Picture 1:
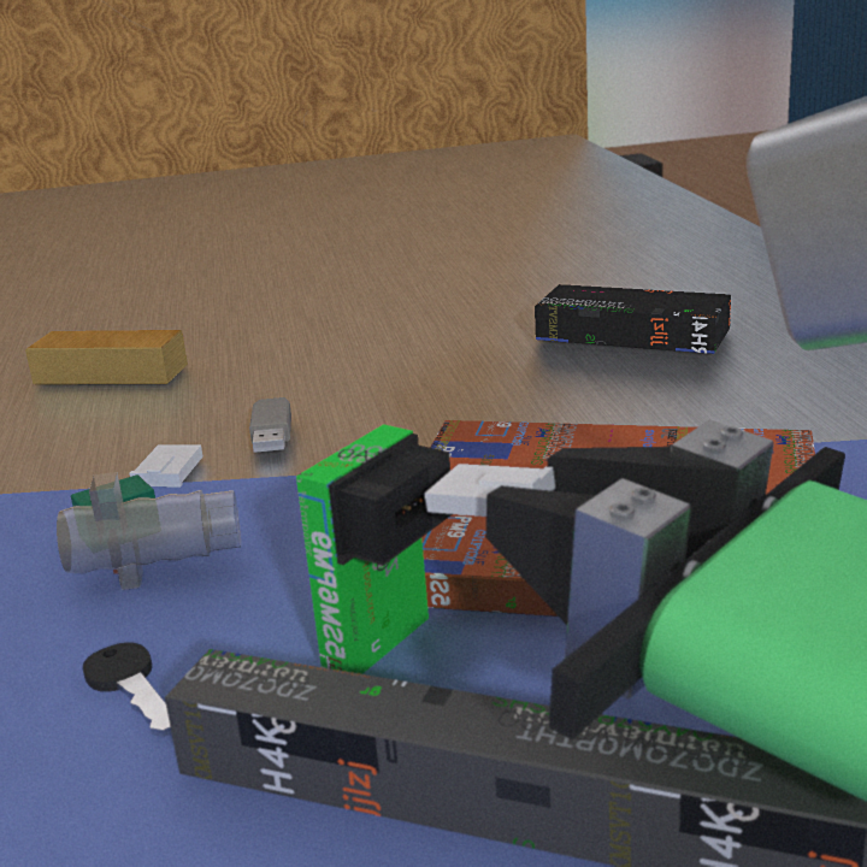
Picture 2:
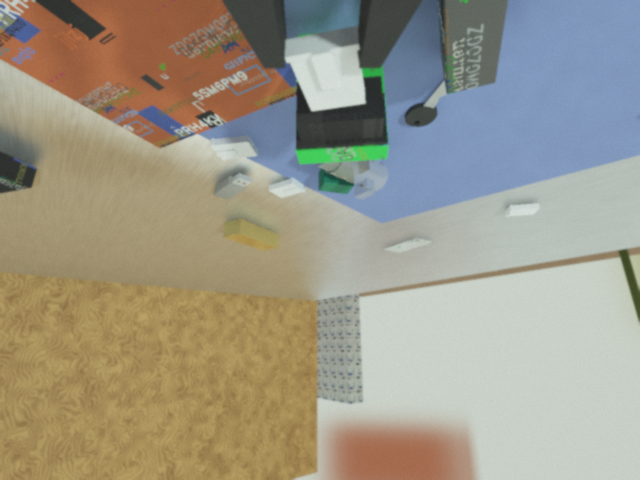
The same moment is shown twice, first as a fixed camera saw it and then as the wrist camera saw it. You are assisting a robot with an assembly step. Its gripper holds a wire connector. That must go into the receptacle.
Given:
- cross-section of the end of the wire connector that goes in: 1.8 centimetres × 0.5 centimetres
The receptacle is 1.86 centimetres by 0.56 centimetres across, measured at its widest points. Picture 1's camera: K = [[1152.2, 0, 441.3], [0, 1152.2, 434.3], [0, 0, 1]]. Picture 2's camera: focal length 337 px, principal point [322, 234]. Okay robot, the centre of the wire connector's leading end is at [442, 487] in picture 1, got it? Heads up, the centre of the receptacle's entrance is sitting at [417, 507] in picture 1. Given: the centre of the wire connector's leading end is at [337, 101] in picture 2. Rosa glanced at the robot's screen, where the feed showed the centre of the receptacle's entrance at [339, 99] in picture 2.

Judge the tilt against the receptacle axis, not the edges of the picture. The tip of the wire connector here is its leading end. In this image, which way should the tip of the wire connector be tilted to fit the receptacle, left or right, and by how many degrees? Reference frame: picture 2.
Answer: Left, 6.8 degrees

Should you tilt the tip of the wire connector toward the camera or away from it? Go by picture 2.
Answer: toward

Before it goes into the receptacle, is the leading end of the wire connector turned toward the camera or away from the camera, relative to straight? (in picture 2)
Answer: away

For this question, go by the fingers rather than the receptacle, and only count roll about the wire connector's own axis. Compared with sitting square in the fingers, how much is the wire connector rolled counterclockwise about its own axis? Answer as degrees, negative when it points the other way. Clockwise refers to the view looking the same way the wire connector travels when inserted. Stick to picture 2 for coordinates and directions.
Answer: 1.3

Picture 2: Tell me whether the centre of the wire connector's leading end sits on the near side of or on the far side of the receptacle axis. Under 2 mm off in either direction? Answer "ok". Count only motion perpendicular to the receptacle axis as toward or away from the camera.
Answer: near side

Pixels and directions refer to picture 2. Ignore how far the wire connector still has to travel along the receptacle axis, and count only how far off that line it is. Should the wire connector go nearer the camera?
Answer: No
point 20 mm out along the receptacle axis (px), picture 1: [482, 524]
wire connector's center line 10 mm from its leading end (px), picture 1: [477, 489]
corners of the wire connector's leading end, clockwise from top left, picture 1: [423, 493], [457, 463], [460, 481], [427, 511]
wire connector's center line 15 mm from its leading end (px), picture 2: [329, 71]
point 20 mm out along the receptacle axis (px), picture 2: [335, 55]
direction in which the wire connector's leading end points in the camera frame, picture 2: [0.21, 0.20, 0.96]
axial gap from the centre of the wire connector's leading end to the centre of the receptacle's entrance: 8.7 mm
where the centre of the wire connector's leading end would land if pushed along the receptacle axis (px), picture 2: [339, 117]
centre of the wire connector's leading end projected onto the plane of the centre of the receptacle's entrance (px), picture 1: [414, 480]

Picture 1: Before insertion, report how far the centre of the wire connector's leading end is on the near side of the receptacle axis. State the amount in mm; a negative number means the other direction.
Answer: 4.2

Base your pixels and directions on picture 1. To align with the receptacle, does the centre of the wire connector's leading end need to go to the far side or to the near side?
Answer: far side
